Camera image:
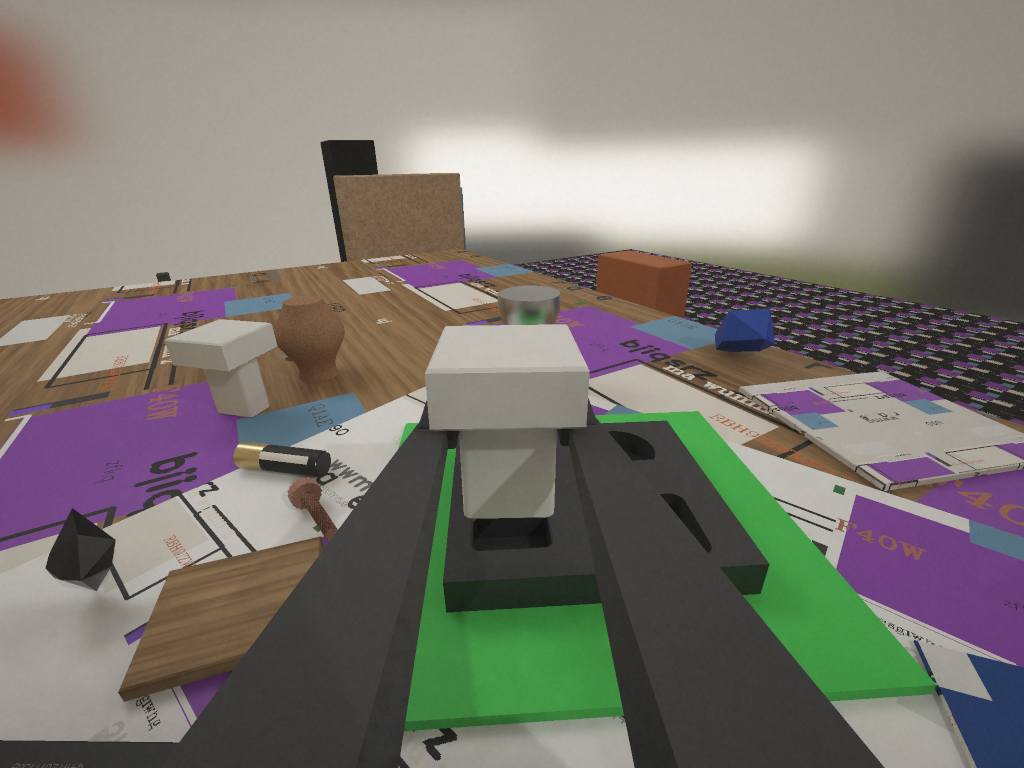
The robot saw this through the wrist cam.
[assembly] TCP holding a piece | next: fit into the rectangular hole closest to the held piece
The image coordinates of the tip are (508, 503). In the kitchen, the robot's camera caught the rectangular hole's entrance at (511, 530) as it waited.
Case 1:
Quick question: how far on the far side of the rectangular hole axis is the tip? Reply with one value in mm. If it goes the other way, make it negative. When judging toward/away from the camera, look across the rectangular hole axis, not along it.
-13
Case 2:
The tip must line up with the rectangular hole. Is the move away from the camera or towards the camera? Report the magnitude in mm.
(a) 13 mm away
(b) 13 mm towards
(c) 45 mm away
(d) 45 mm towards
a
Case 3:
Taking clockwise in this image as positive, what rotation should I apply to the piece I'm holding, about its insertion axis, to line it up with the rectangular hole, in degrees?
-2°
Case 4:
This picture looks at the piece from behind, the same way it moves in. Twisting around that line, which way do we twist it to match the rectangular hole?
Counterclockwise.
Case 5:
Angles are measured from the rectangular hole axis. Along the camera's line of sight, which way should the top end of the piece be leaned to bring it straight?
Toward the camera
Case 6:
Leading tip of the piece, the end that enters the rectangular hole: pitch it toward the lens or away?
Away
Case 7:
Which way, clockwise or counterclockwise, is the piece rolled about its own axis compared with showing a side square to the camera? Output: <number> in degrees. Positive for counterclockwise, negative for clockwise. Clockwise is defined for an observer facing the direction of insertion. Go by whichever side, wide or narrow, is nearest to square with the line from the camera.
0
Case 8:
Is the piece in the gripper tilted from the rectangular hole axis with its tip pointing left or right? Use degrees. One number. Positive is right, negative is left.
-1
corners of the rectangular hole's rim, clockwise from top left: (473, 516), (546, 513), (552, 545), (472, 549)
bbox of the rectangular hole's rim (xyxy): [472, 513, 552, 549]
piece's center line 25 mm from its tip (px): (507, 440)
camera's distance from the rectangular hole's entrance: 19.0 cm
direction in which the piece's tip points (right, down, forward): [0.01, 0.92, 0.39]
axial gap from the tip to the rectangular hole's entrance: 25 mm
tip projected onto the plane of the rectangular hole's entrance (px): (510, 556)
